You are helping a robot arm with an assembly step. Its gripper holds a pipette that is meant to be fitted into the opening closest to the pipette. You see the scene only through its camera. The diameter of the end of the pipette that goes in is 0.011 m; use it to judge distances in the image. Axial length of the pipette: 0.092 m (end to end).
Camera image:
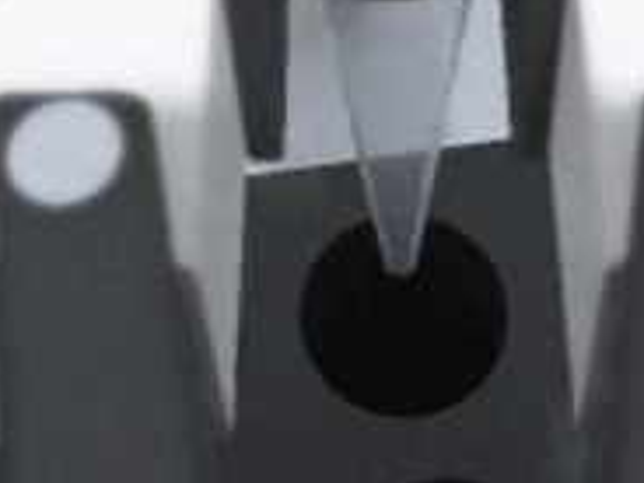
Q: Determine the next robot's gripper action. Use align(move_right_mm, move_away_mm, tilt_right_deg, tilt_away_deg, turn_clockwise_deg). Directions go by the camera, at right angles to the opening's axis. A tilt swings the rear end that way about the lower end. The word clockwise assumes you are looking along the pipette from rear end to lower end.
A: align(0.2, -0.1, 0, 0, 0)
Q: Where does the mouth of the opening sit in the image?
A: (403, 311)
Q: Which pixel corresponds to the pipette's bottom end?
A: (400, 261)
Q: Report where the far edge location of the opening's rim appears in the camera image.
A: (401, 213)
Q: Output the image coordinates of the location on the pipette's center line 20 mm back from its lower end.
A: (397, 130)
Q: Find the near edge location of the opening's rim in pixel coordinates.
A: (405, 418)
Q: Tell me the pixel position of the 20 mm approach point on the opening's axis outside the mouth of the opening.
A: (400, 193)
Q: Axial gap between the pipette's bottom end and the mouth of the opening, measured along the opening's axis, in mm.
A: 8.9 mm
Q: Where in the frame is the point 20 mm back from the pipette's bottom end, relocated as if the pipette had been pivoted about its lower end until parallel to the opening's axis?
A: (397, 130)
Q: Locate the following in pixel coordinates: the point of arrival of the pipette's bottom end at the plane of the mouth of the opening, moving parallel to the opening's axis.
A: (401, 310)
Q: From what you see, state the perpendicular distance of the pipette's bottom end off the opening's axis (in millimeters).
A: 0.2
